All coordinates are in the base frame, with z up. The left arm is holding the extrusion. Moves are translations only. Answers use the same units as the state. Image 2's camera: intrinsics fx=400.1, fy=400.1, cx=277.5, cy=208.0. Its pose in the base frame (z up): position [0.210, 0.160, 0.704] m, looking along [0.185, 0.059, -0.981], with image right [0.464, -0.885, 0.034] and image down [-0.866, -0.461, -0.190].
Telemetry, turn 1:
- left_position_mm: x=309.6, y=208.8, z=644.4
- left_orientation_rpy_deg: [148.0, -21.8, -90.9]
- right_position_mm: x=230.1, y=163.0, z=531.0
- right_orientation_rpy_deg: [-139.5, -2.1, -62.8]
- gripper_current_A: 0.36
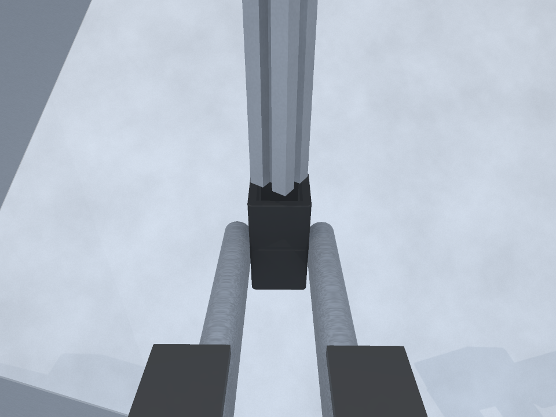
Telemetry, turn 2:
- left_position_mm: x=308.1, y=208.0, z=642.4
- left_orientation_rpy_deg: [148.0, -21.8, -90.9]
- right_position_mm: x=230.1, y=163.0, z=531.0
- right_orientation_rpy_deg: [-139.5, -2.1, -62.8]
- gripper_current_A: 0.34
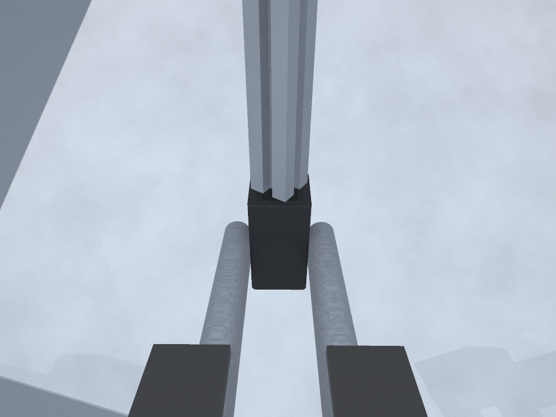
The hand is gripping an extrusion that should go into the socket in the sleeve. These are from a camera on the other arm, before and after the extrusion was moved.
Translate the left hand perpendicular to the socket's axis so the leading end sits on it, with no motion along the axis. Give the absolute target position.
x=314.3, y=210.9, z=636.4
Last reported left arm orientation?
[148.0, -21.8, -90.9]
